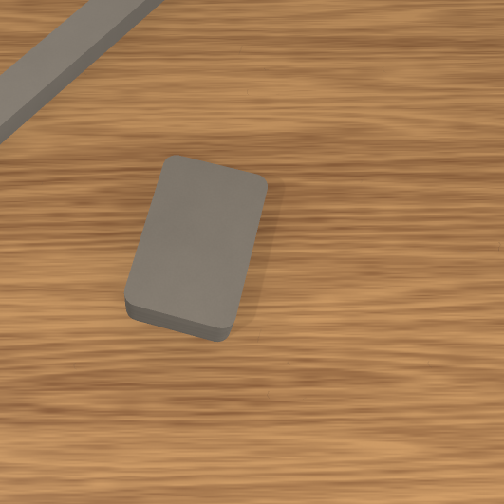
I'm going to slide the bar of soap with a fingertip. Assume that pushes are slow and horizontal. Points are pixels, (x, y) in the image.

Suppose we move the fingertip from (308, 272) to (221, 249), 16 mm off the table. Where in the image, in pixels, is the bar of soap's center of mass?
(196, 247)

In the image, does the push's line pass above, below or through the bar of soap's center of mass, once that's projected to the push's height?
Through it

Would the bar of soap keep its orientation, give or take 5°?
Yes.
